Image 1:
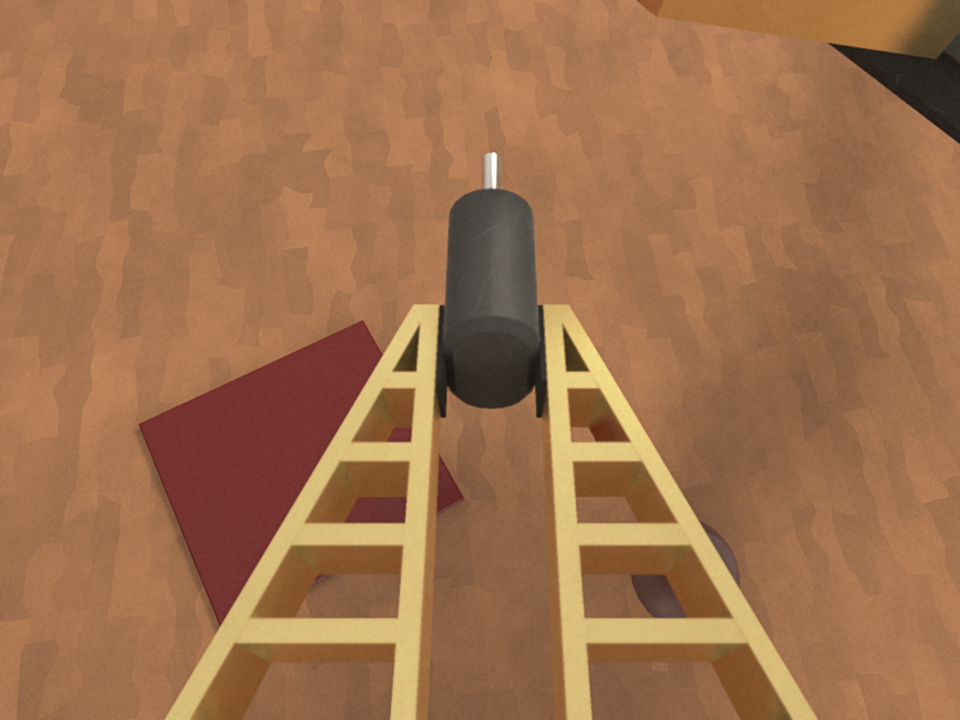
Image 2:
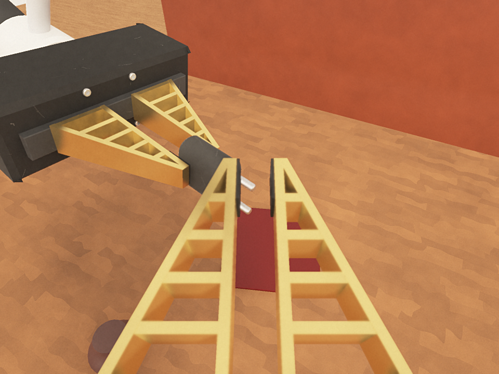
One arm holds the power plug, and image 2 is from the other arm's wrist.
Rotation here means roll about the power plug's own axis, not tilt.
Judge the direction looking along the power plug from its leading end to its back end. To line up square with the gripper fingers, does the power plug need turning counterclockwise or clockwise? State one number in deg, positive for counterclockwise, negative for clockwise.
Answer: 0
